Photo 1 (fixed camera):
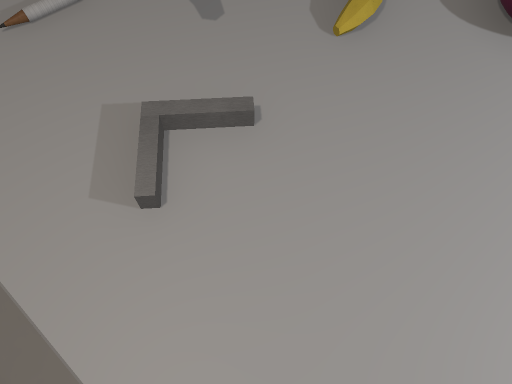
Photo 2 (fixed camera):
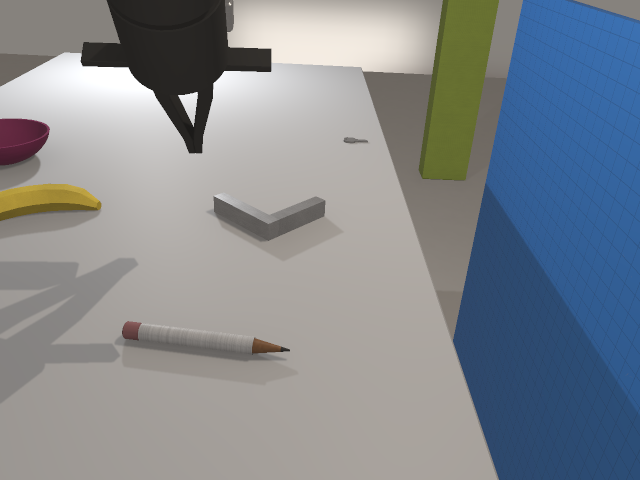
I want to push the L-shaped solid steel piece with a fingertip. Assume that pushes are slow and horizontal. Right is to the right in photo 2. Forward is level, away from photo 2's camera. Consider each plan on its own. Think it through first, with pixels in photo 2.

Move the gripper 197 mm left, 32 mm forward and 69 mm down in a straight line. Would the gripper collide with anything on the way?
Path of the gripper's tip: (195, 146) to (6, 191)
Height above the table: 110 mm to 41 mm
Nothing is in the way.
Answer: No

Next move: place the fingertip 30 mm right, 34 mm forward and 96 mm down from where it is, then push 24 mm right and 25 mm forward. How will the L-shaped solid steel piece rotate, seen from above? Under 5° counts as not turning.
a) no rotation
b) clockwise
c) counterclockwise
Center of mass: (268, 215)
Path: (235, 224) to (261, 214)
The line of the push goes through the center of mass.
That leaves almost no lever to turn it.
Answer: a

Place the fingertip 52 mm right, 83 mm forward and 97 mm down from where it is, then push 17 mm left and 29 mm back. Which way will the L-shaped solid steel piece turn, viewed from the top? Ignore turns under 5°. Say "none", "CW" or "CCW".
Center of mass: (268, 215)
Path: (262, 206) to (243, 217)
Looking along the push, its line passes 15 mm right of the center of mass.
Pushing on the right turns it counterclockwise.
Answer: CCW

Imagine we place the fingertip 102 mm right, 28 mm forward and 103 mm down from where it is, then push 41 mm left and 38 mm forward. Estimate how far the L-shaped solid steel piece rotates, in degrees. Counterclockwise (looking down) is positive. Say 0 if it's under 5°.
Center of mass: (268, 215)
Path: (306, 236) to (269, 217)
The line of the push goes through the center of mass.
That leaves almost no lever to turn it.
Answer: 0

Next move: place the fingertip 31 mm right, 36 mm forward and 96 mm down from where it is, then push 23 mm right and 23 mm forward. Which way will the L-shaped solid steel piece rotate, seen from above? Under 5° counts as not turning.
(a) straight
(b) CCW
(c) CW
Center of mass: (268, 215)
Path: (237, 223) to (261, 214)
Looking along the push, its line passes 1 mm right of the center of mass.
That leaves almost no lever to turn it.
Answer: a
